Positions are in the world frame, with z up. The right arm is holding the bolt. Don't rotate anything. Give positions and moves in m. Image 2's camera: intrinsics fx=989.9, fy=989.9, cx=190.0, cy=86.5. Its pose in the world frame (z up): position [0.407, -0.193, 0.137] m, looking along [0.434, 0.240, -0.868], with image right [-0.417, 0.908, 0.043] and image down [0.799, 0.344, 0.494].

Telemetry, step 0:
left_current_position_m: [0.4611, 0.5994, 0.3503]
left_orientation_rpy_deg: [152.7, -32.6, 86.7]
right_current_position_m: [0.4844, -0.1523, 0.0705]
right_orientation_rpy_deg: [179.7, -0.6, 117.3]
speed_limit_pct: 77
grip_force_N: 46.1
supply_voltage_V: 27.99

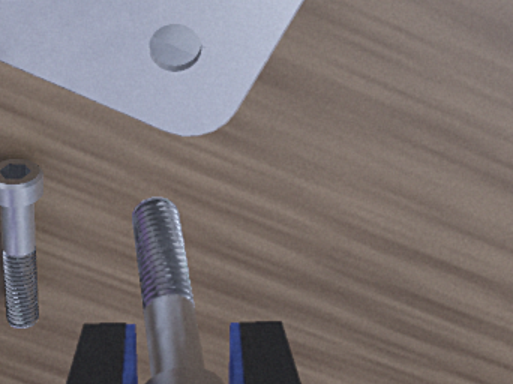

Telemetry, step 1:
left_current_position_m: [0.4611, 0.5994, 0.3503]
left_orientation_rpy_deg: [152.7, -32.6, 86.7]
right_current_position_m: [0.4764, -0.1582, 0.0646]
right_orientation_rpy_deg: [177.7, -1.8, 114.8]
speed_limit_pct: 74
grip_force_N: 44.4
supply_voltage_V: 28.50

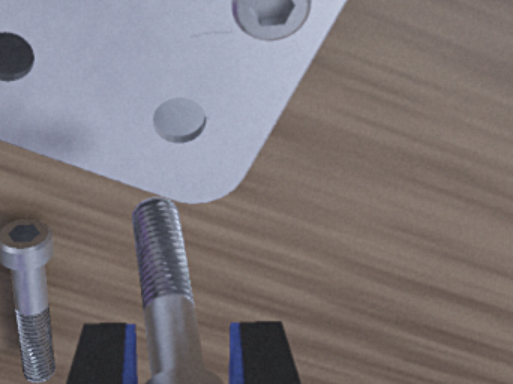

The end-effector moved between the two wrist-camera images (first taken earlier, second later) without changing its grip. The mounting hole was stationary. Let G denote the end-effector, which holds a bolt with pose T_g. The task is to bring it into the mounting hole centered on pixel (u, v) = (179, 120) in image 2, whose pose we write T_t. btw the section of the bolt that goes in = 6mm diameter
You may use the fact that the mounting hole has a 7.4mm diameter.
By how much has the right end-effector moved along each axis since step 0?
[-0.0080, -0.0059, -0.0059]
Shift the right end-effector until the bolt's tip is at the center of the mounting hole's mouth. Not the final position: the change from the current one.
[-0.0054, 0.0015, -0.0151]
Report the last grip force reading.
44.4 N
